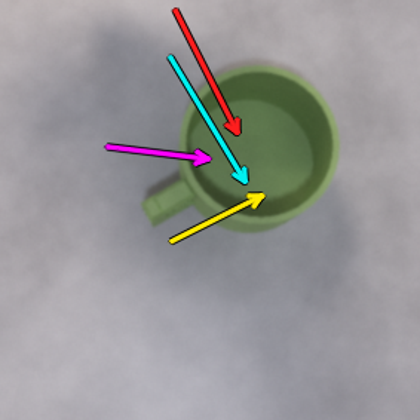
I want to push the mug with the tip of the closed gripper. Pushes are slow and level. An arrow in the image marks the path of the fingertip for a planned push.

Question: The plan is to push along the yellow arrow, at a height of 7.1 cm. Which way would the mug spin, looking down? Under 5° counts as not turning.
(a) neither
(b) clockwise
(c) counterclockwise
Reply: c
